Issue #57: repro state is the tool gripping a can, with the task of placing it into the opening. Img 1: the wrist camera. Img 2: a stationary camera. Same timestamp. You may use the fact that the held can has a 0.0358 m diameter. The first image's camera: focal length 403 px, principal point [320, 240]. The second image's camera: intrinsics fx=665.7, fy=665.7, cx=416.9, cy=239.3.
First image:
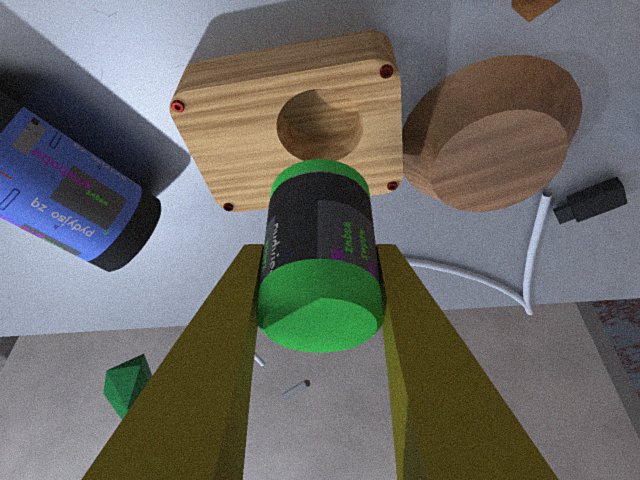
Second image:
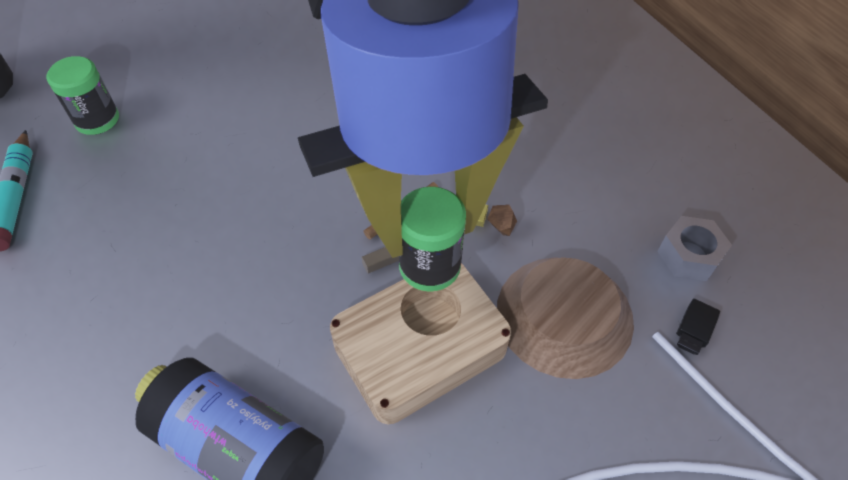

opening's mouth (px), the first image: [320, 129]
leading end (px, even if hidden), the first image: [320, 194]
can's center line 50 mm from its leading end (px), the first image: [320, 316]
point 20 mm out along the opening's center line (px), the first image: [320, 158]
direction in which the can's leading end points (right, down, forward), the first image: [0.00, -0.77, 0.64]
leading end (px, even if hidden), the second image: [430, 266]
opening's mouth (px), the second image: [430, 308]
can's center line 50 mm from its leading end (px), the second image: [431, 215]
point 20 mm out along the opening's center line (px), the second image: [431, 292]
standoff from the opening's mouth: 44.9 mm
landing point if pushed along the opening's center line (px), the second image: [428, 304]
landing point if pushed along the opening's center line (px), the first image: [320, 122]

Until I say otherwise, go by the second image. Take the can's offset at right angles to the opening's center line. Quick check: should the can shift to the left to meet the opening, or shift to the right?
It should shift to the right.

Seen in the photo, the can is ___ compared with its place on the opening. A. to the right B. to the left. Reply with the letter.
B
